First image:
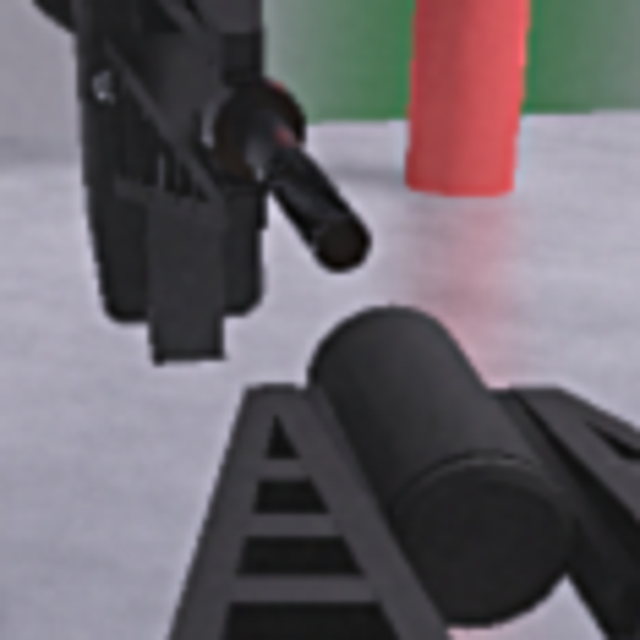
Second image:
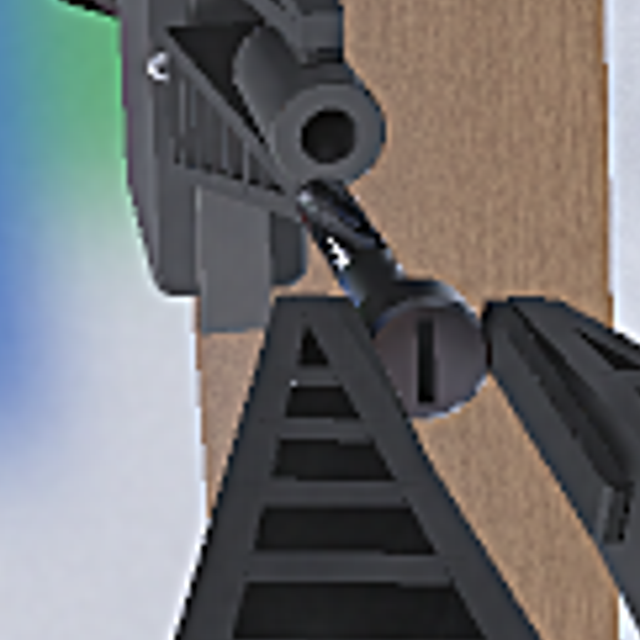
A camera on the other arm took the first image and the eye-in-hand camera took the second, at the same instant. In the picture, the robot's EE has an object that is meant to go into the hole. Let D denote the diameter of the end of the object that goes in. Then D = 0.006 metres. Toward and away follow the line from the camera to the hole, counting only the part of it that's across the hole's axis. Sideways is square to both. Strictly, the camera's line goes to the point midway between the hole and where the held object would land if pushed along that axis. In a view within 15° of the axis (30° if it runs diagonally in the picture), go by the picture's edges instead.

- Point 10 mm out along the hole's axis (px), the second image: (346, 163)
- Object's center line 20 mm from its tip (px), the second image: (362, 263)
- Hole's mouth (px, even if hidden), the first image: (383, 376)
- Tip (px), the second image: (322, 201)
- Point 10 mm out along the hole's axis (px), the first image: (358, 332)
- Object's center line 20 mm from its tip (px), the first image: (296, 183)
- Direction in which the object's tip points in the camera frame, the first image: [0.06, 0.39, -0.92]
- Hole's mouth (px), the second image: (329, 136)
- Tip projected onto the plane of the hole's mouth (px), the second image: (290, 142)
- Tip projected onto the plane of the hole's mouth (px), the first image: (392, 327)
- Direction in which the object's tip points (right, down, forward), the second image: [0.00, -0.36, 0.93]
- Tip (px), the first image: (343, 246)

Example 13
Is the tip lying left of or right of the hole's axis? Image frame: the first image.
Right

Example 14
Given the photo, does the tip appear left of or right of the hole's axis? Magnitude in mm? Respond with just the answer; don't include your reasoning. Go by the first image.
2.8 mm right
